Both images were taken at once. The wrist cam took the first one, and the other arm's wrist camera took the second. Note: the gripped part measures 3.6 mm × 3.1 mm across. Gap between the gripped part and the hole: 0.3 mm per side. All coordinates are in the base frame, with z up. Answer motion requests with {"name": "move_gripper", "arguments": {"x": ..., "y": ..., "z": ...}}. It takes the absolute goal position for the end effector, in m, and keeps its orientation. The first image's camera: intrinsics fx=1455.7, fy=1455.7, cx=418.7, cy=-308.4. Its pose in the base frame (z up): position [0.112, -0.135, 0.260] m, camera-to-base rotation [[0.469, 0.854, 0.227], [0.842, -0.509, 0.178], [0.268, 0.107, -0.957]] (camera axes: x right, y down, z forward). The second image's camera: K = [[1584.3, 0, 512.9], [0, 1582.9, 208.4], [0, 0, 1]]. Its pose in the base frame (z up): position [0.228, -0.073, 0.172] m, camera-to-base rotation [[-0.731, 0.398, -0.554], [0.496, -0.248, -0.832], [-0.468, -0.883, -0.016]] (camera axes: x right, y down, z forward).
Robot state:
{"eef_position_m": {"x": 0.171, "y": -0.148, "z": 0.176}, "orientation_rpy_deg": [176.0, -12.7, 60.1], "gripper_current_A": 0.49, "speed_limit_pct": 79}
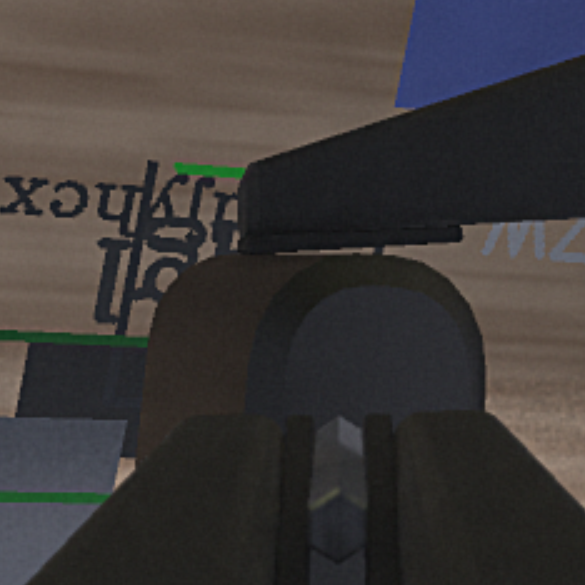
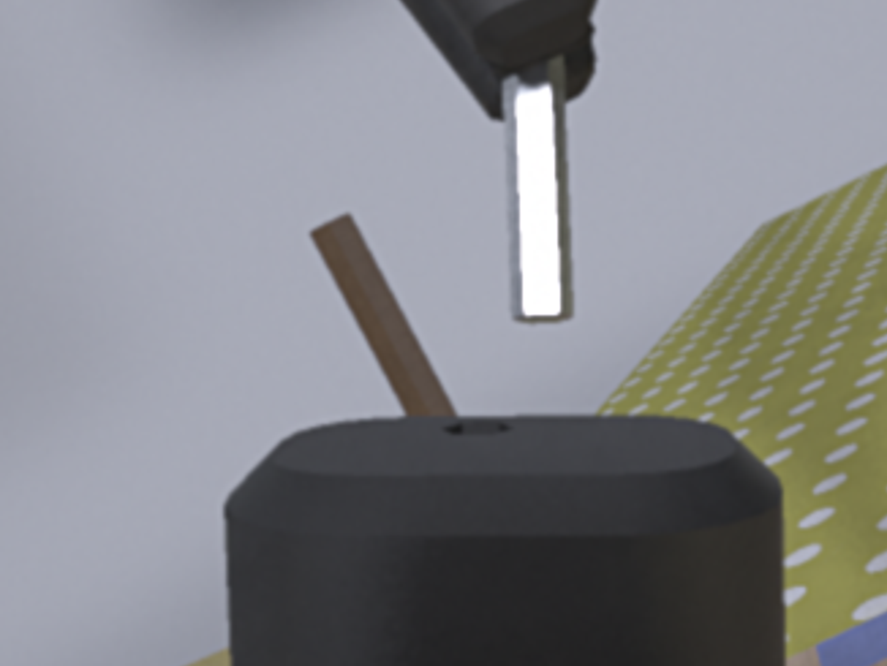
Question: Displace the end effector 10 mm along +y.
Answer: {"name": "move_gripper", "arguments": {"x": 0.171, "y": -0.138, "z": 0.176}}
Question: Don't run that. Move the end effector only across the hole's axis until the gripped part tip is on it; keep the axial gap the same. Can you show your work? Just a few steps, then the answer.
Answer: Now at {"x": 0.171, "y": -0.148, "z": 0.176}
Move by {"x": 0.003, "y": -0.001, "z": 0.002}
x: 0.171 + 0.003 = 0.174
y: -0.148 - 0.001 = -0.149
z: 0.176 + 0.002 = 0.178
=> {"name": "move_gripper", "arguments": {"x": 0.174, "y": -0.149, "z": 0.178}}
